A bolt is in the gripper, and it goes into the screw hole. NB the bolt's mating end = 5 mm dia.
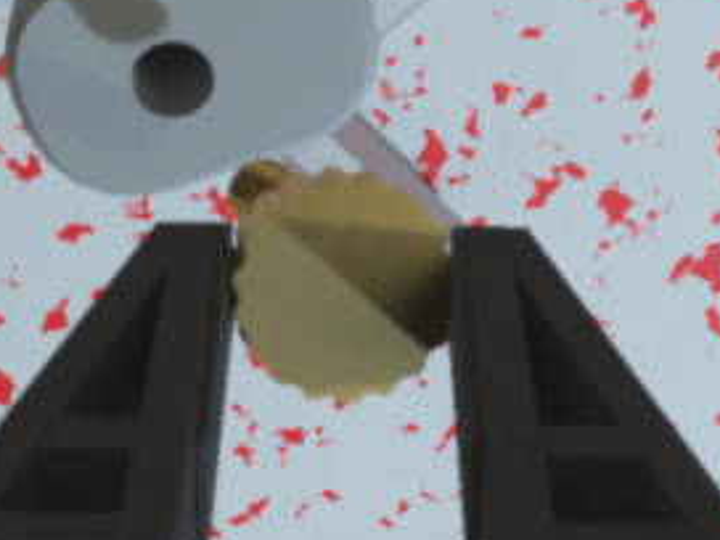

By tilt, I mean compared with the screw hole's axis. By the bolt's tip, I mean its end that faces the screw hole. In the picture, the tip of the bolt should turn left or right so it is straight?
right
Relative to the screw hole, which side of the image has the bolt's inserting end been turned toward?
Left
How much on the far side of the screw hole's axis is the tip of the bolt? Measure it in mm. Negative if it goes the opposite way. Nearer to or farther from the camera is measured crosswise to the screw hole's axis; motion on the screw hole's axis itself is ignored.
4
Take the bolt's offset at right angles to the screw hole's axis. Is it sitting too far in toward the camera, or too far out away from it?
Too far out away from it
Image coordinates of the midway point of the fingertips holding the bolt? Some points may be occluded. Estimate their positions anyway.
(341,273)
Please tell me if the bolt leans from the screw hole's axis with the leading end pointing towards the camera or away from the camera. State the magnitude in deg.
18° away
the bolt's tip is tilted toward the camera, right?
no
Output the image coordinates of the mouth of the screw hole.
(172,79)
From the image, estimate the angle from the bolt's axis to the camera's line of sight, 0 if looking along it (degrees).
13
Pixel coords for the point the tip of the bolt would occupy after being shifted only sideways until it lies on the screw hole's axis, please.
(170,141)
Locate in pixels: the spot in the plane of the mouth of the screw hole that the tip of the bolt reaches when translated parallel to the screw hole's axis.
(259,130)
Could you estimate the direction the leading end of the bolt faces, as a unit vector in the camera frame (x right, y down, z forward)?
[-0.17, -0.15, 0.97]
